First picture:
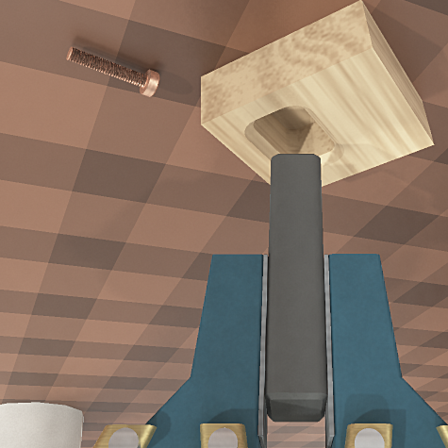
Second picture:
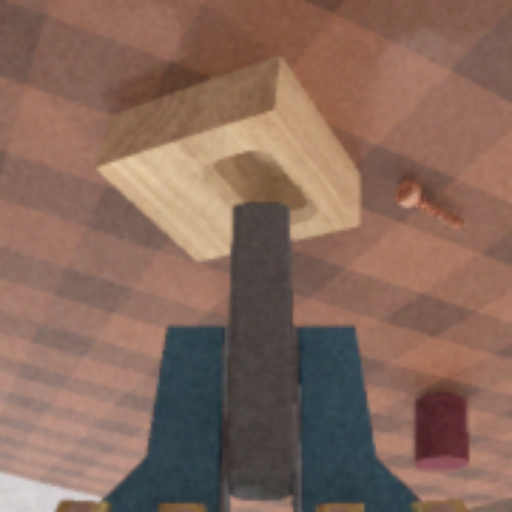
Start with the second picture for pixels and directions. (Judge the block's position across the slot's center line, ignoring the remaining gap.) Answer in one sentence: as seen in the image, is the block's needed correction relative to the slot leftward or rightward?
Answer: Its needed correction is leftward.
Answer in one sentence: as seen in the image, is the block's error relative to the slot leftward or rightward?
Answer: Its error is rightward.
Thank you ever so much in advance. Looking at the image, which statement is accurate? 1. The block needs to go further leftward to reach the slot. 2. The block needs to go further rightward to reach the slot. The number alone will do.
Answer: 1
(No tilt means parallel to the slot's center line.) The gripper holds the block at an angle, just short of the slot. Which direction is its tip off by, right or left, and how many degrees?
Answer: Left, 5.1 degrees
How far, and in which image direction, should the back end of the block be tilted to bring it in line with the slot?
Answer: 5.1° to the left
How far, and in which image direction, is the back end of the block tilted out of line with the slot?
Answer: 5.1° to the right
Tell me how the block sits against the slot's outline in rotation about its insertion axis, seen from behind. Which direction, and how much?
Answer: Clockwise, 28.7 degrees
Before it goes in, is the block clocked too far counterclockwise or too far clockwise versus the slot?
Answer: clockwise
